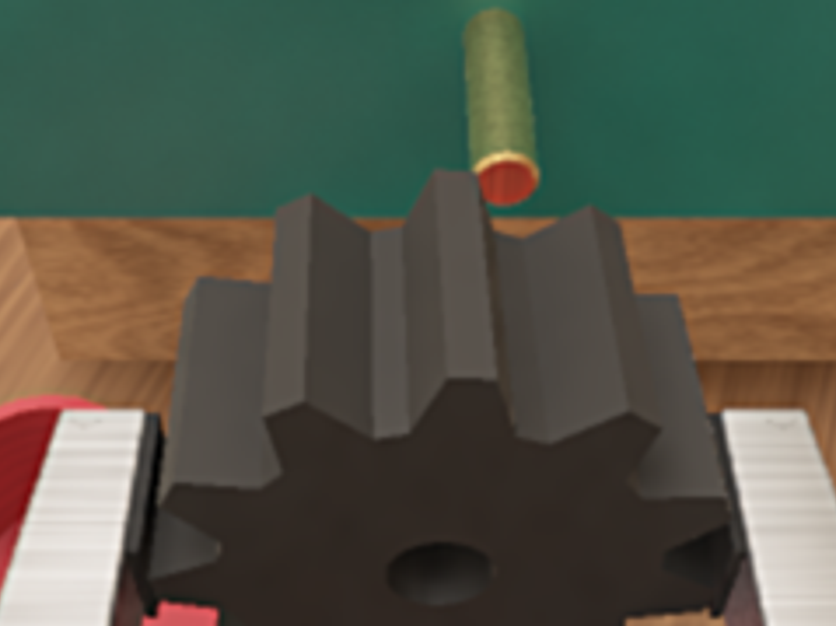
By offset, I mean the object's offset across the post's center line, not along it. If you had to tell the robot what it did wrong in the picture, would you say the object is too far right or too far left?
I'd say it's too far left.

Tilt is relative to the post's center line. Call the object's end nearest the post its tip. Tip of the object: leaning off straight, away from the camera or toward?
Away

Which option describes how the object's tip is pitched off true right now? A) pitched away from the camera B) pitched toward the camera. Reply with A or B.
A

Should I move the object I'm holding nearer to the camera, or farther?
I should move it farther.

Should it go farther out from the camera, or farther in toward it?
Farther out from the camera, 8.0 mm.
